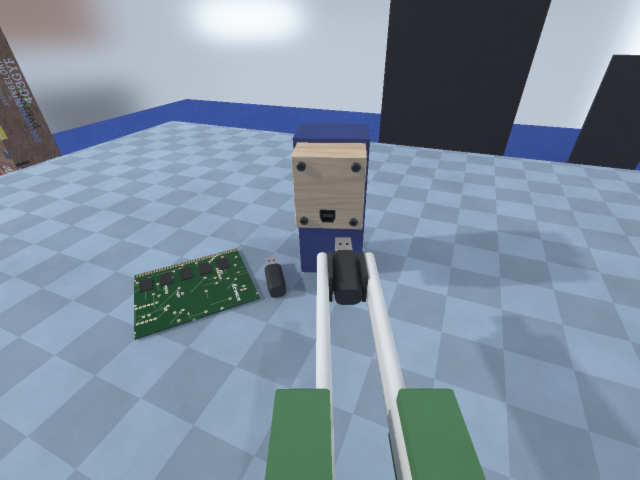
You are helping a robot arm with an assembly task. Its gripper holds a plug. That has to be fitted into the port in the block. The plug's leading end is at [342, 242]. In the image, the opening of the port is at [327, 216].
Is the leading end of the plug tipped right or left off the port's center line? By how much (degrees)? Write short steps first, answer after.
Leading end at [342, 242]
30 mm back along its center line: [347, 283]
If it were straight, that would be at [340, 280]
The difference has a component of 6.9 px right
At about 2.23 px/mm, that's 6.9 / 2.23 = 3.1 mm
Its tail end leans asin(3.1 / 30) = 6° that way, so its leading end points left
Final answer: Left, 6 degrees
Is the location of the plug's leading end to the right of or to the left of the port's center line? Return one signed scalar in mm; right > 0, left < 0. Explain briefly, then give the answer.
Leading end at [342, 242], port at [327, 216]
Gap along the axis ≈ 27.9 mm
Pushed straight in, it lands at [343, 216]
Its miss has a component of 16.3 px right
Scale that way ≈ 1.67 px/mm
Offset = 16.3 / 1.67 = 9.8 mm
Final answer: +9.8
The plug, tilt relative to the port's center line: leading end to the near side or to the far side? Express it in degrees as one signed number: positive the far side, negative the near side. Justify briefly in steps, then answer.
If it were straight, the plug would be seen about 34° from end-on
It's seen about 38° from end-on
Its tail end leans 38 - 34 = 4° to the far side, so its leading end points to the near side
Final answer: -4
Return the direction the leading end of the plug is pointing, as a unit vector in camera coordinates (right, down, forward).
[-0.02, -0.62, 0.79]
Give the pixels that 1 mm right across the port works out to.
1.7
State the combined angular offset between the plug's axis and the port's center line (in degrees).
7 degrees
